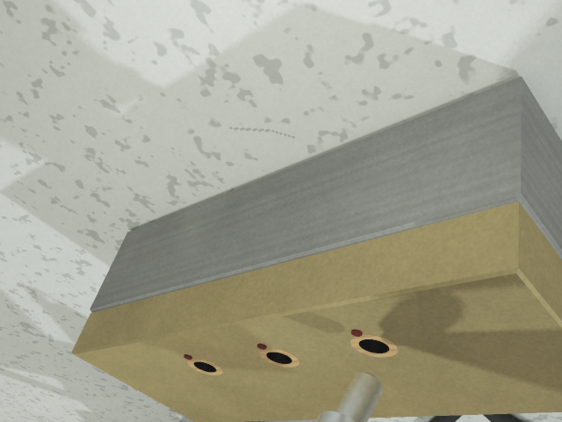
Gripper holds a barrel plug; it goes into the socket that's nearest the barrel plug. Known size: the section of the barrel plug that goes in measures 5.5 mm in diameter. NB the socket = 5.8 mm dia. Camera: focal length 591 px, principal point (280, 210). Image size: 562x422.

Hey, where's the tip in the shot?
(370, 380)

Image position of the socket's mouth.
(374, 346)

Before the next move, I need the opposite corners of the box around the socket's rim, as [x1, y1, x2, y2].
[358, 339, 389, 353]

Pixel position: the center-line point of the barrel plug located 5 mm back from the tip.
(358, 402)

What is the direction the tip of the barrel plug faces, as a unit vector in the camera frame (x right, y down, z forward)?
[0.50, -0.57, 0.64]

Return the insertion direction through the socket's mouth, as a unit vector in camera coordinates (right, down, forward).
[0.24, -0.78, 0.58]

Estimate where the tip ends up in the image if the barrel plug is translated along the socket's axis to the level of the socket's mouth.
(376, 341)

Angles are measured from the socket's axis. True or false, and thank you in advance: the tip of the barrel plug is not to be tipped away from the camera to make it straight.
True

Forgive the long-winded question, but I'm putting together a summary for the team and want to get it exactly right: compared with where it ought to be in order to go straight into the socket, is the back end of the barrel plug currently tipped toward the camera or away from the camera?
Toward

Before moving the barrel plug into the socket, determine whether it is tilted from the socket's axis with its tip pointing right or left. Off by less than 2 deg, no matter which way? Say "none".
right

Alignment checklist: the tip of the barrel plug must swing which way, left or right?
left

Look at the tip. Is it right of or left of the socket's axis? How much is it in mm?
right, 0.4 mm

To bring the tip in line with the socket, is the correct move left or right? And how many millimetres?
left, 0.4 mm

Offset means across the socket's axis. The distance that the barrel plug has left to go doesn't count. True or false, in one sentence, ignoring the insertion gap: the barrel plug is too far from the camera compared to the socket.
False, it is not too far from the camera.

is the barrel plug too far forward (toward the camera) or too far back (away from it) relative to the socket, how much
too far forward, 2.3 mm
